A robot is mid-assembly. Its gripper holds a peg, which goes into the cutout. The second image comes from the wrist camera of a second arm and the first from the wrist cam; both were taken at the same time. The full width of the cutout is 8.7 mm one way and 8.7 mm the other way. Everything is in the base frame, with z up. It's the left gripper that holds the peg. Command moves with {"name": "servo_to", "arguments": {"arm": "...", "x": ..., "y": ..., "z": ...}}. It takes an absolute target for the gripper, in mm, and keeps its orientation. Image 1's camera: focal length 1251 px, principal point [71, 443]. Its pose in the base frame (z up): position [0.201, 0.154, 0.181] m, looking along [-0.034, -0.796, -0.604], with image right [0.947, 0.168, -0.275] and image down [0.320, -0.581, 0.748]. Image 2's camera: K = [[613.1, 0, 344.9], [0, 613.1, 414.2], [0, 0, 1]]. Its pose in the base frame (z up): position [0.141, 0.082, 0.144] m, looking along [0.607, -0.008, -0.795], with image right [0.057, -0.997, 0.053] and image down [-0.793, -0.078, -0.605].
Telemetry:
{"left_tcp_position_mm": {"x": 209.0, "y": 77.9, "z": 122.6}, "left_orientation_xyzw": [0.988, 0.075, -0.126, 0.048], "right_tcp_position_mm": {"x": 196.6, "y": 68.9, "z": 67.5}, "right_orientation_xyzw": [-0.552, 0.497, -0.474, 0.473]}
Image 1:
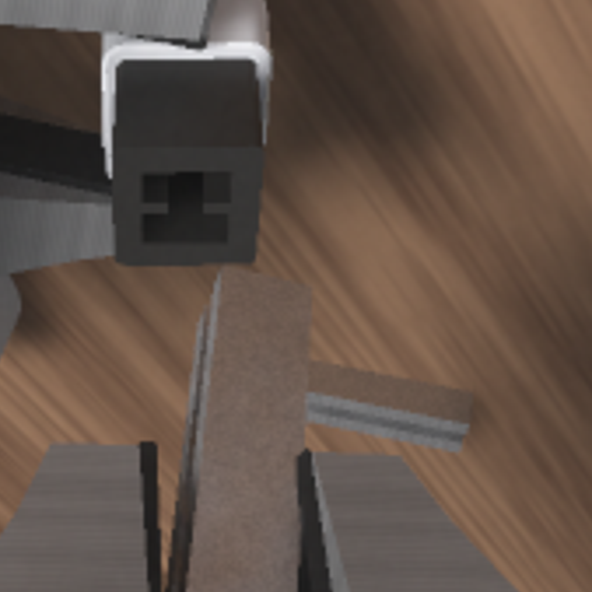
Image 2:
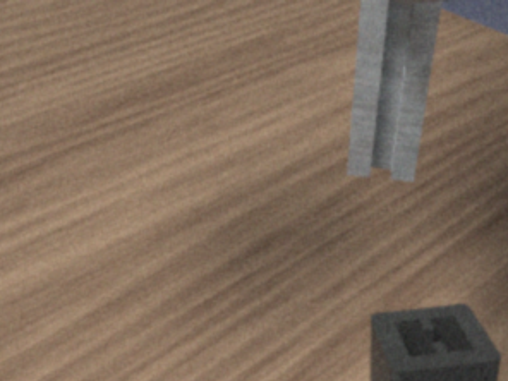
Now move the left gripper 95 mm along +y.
{"name": "servo_to", "arguments": {"arm": "left", "x": 209.0, "y": 172.9, "z": 122.6}}

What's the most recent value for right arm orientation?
[-0.552, 0.497, -0.474, 0.473]
